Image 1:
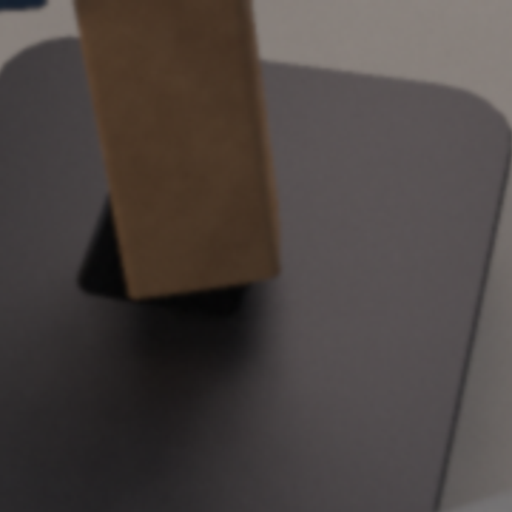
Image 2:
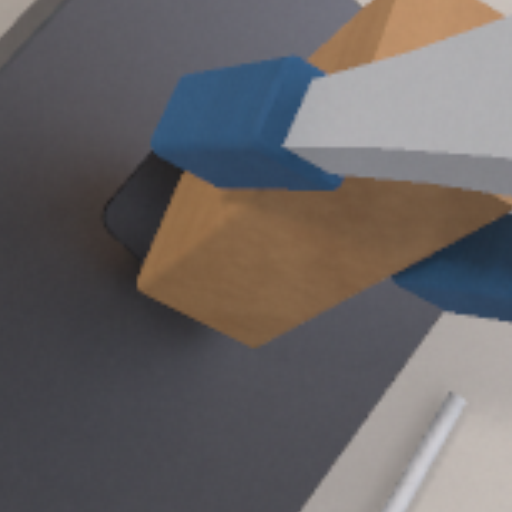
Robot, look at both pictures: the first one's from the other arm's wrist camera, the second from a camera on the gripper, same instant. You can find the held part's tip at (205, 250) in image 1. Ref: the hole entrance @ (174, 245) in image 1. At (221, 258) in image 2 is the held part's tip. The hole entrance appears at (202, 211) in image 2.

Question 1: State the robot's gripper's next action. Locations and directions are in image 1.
Swing the held part's rear end 10° to the right and 15° nearer to the camera, pivoting on its tip. Twist it 13° clockwise, as seen from its rear end. Shift the held part 3.3 mm to the left and 4.1 mm further from the camera. Then guide it straight in.
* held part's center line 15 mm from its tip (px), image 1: (184, 119)
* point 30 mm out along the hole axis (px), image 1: (181, 12)
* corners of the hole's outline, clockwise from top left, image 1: (117, 180), (270, 203), (236, 316), (76, 289)
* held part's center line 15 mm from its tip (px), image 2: (276, 219)
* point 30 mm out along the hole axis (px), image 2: (333, 213)
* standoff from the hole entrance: 3.4 mm
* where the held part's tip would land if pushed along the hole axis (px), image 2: (209, 257)
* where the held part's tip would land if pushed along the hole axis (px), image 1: (204, 273)
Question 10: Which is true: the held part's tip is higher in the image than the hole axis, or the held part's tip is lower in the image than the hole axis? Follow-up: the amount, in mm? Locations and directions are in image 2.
5.2 mm lower
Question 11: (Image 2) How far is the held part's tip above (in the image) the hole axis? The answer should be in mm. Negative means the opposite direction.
-5.2
